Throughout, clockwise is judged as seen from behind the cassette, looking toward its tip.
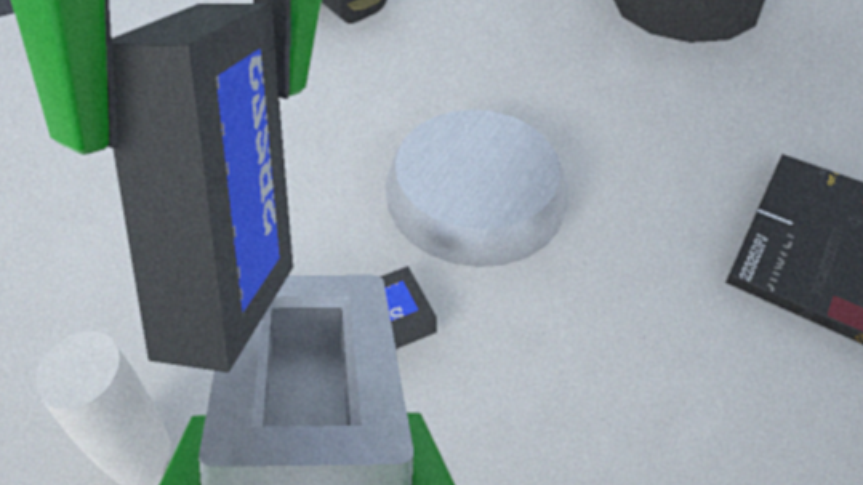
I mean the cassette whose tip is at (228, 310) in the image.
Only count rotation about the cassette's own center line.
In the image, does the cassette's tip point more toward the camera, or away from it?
away
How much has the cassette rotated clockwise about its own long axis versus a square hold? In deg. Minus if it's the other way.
-24
